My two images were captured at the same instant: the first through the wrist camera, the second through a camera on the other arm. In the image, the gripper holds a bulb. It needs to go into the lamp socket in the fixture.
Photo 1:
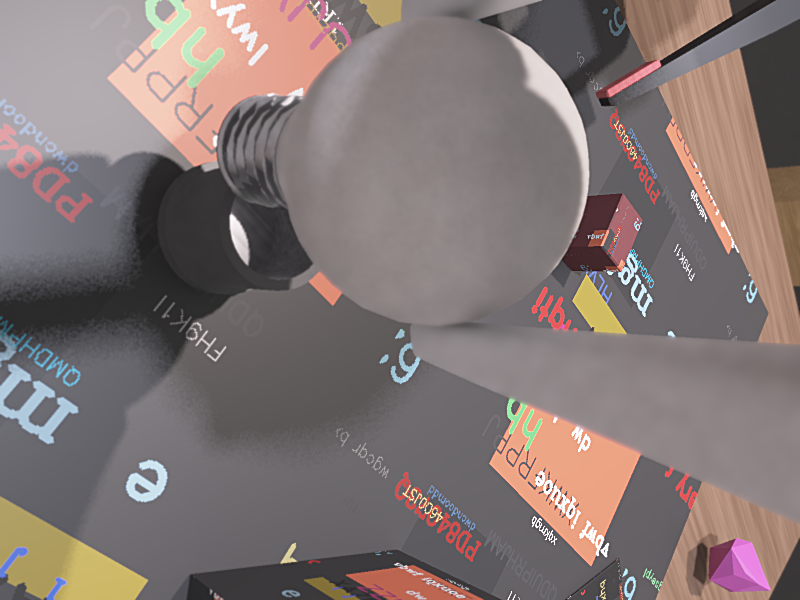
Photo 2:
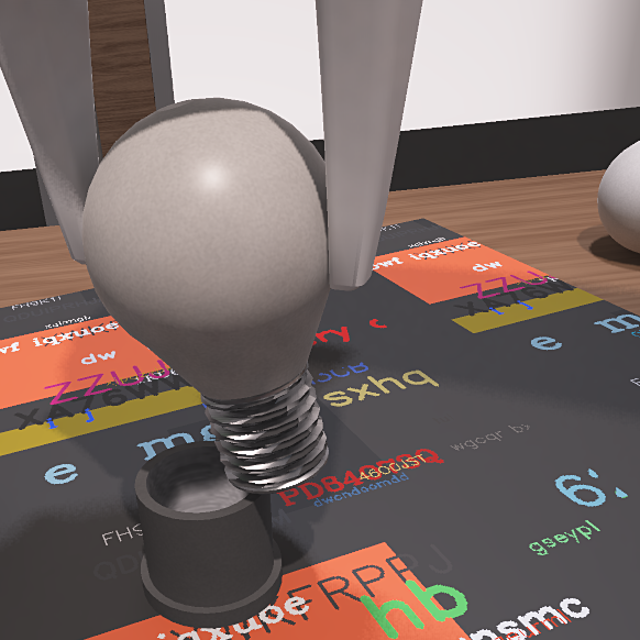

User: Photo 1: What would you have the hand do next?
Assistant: Swing the bulb's rear end 11° toward the top of the picture, pivoting on its leading end. Shift the bulb 18 mm toward the bottom of the picture and 4 mm further from the camera. Then slide it straight in.

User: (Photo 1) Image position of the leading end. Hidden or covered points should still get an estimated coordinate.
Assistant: (262, 149)

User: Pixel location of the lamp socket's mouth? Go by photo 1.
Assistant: (280, 224)

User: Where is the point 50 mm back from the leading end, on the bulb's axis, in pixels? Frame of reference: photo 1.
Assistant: (404, 171)

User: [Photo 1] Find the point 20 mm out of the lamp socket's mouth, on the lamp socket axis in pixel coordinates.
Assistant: (326, 221)

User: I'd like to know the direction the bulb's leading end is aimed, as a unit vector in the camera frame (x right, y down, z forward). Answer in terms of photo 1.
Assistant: [-0.67, -0.23, 0.70]

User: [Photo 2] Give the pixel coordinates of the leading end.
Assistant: (278, 464)

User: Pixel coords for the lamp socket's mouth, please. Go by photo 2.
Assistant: (201, 477)

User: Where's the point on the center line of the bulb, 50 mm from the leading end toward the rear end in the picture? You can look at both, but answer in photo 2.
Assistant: (222, 271)

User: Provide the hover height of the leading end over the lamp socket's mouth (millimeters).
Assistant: 4 mm

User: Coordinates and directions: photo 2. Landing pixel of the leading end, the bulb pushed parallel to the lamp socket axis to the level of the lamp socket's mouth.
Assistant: (278, 477)

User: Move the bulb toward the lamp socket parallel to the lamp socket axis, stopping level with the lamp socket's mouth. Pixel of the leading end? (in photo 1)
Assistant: (254, 151)
